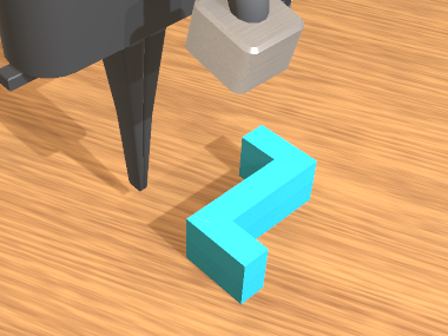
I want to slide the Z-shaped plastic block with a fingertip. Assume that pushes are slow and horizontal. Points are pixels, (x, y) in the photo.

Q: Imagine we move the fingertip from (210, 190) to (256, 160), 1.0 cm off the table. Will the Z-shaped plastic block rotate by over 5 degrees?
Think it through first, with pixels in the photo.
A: In the photo, it goes mostly right.
The center of mass is at (252, 208). Projected to the push's height, it's at (251, 214).
The push's line passes above the center of mass.
Pushing right, above the center of mass, turns it clockwise.
Answer: Yes
